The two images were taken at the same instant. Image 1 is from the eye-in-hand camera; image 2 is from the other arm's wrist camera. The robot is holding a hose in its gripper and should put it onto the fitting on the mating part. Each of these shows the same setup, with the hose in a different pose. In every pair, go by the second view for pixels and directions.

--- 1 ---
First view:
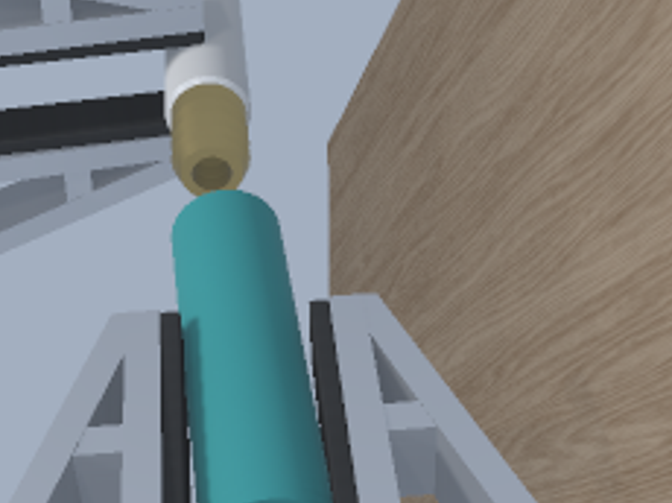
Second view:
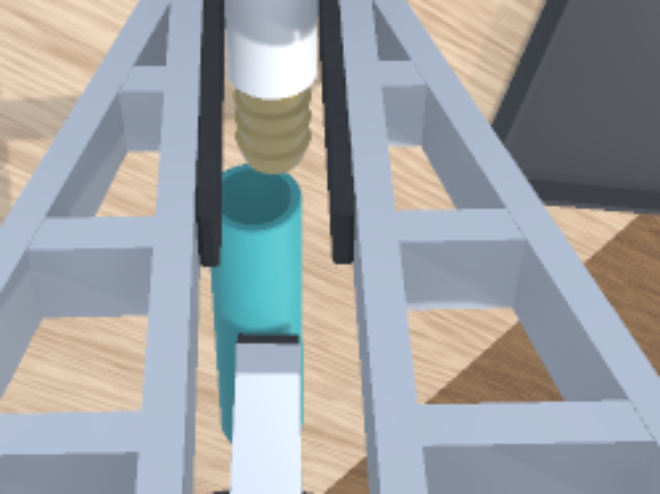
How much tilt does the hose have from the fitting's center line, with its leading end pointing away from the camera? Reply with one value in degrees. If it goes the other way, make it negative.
-2.6

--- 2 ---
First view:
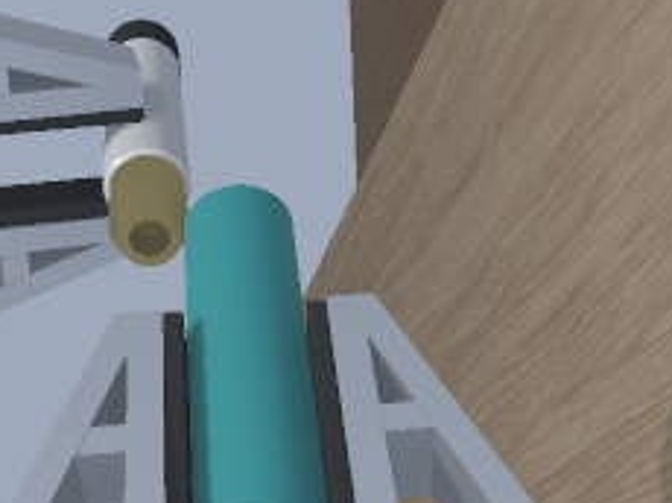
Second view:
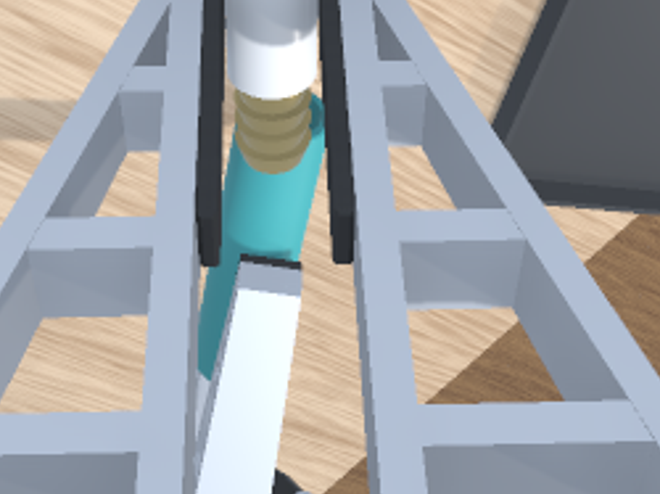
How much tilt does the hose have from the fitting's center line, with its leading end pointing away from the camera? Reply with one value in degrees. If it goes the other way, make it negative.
1.6

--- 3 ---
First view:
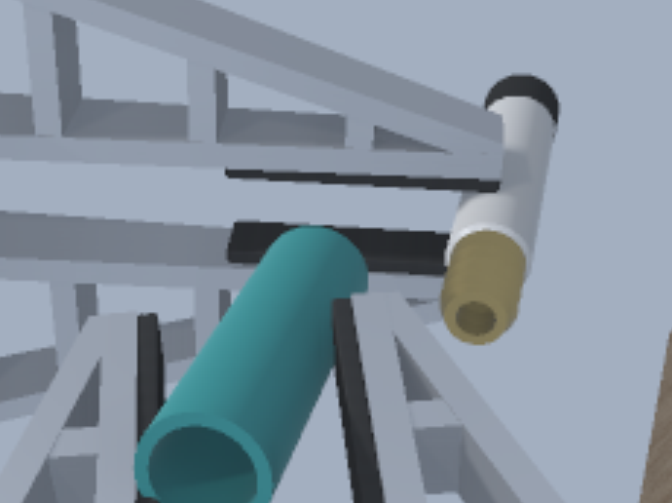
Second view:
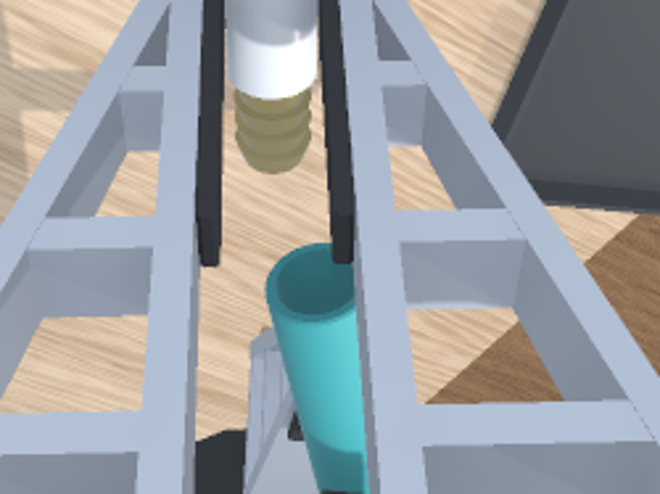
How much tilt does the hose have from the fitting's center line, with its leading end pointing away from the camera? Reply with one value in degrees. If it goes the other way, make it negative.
0.0

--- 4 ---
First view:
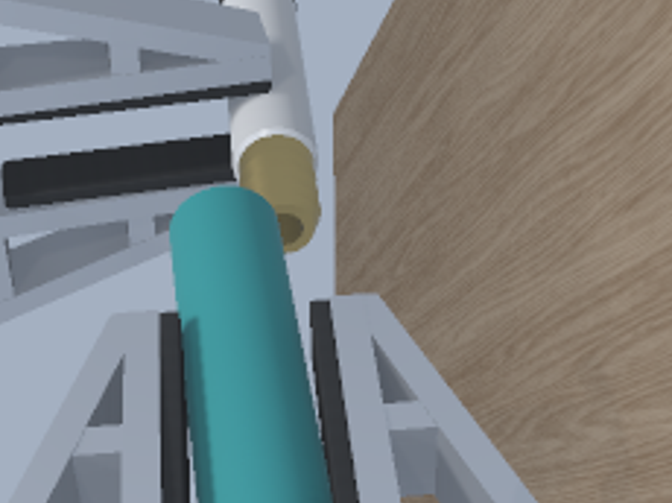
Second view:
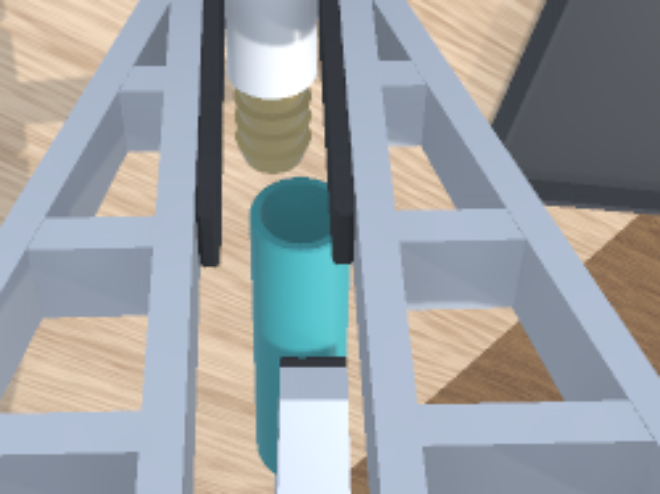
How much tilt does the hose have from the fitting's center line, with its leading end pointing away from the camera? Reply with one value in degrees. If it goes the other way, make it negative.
-2.9

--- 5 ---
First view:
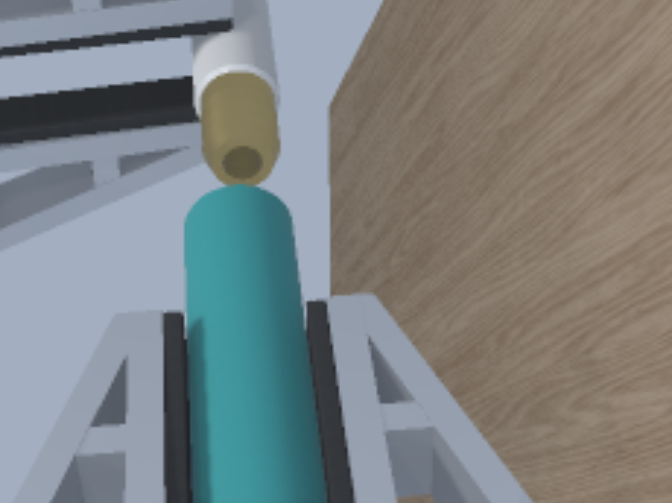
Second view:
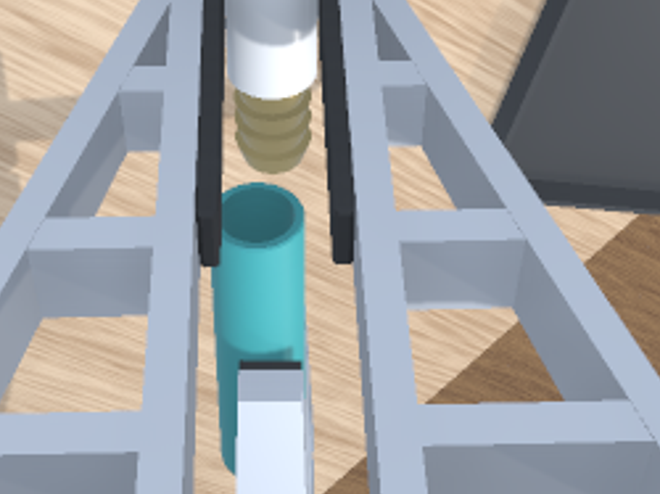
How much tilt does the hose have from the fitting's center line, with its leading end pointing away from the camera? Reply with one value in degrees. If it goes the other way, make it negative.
0.0

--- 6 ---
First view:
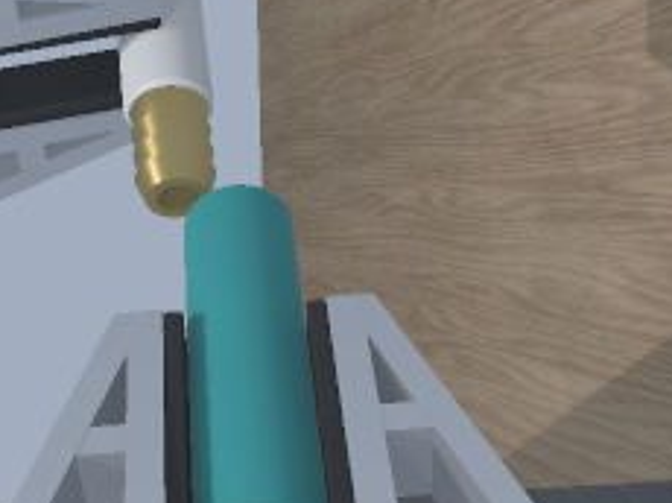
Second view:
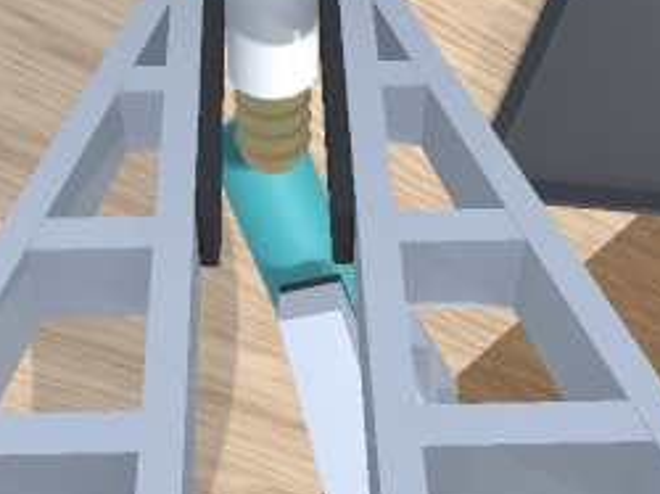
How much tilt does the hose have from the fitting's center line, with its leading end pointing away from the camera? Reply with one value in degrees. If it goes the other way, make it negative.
2.8
